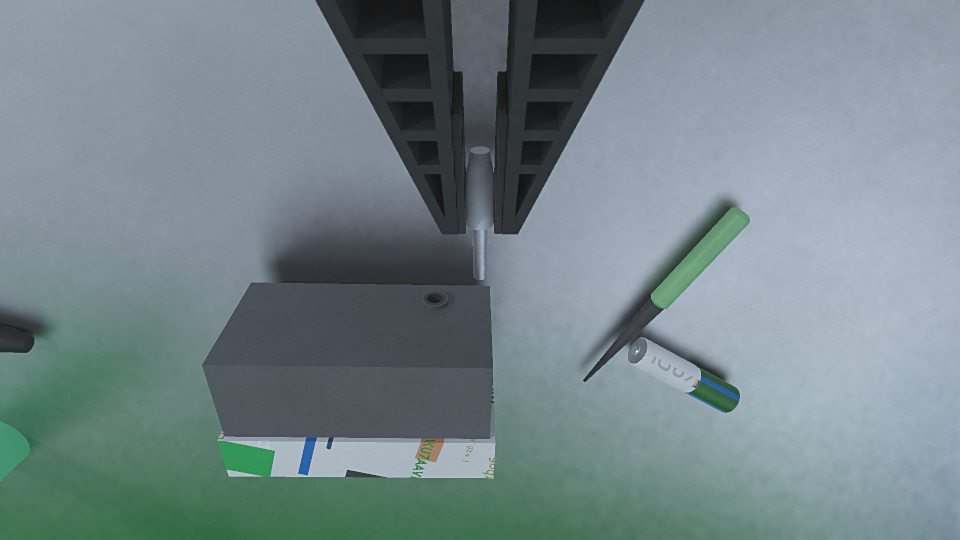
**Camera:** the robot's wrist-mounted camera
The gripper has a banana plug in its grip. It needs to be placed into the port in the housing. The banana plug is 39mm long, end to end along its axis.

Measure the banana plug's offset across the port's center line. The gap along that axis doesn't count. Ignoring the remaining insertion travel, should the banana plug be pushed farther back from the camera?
Yes.
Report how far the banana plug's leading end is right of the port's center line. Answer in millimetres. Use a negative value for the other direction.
13.2
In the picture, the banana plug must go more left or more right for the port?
More left
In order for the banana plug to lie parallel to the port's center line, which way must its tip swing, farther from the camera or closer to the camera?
Closer
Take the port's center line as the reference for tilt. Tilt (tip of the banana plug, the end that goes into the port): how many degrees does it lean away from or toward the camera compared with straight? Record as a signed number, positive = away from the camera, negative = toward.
3°
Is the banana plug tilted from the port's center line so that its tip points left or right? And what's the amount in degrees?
1° right
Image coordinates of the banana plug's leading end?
(479, 277)
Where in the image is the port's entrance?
(434, 298)
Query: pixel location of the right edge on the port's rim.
(442, 298)
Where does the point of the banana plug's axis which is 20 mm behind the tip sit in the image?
(479, 216)
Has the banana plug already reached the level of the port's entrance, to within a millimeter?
No
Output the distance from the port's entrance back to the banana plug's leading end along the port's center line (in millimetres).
9.3
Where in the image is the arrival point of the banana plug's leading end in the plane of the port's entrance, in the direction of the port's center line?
(479, 303)
